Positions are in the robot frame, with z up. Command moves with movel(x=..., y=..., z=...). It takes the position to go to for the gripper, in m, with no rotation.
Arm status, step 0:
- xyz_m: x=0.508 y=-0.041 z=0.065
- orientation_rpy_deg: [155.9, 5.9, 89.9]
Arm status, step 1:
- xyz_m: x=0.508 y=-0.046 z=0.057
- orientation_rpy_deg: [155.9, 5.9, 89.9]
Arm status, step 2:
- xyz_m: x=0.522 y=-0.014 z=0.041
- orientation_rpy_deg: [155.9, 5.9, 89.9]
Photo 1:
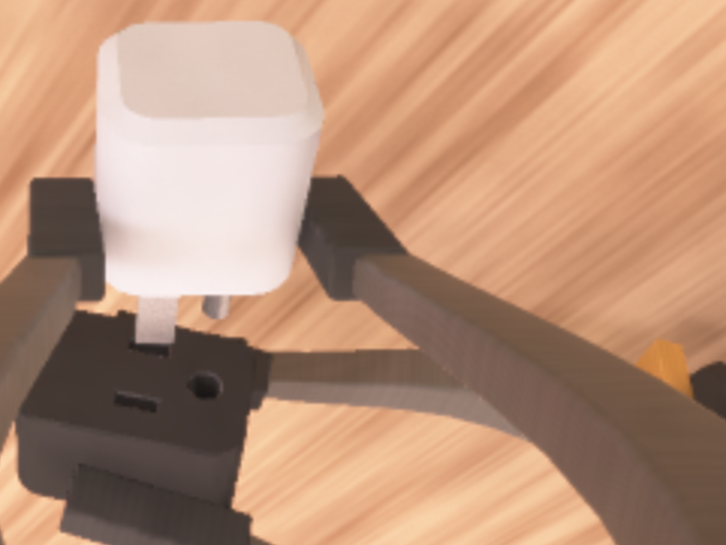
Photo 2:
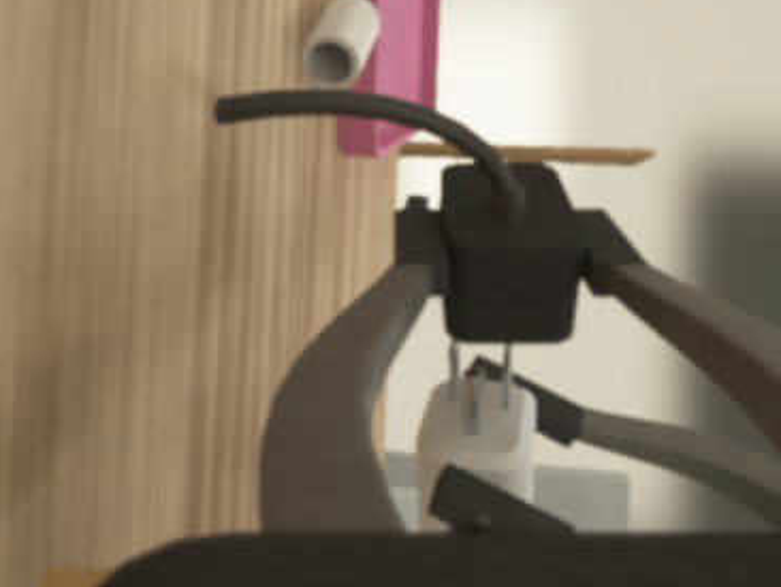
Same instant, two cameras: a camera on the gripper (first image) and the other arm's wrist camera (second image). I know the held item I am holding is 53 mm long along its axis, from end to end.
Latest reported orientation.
[155.9, 5.9, 89.9]
